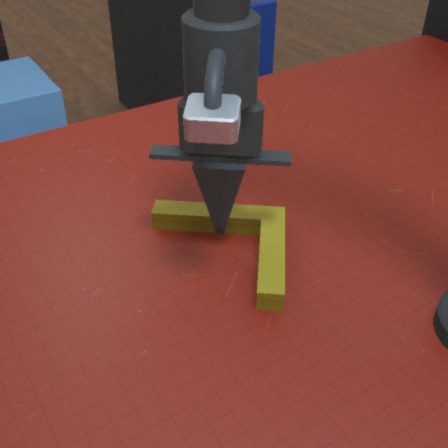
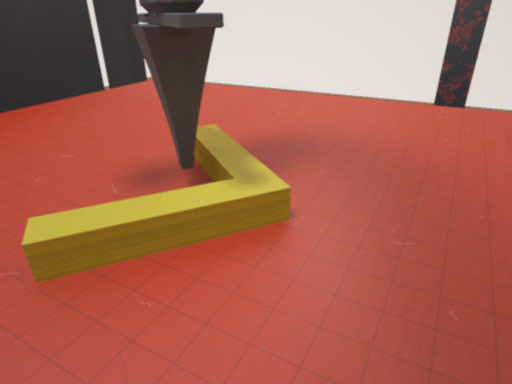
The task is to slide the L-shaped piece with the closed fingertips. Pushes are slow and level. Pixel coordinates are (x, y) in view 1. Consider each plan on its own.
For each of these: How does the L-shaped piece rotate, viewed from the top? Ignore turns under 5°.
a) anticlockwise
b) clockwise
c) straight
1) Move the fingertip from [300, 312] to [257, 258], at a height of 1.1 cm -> b
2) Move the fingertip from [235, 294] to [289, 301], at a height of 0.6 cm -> a
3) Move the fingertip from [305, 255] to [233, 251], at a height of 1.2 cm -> b
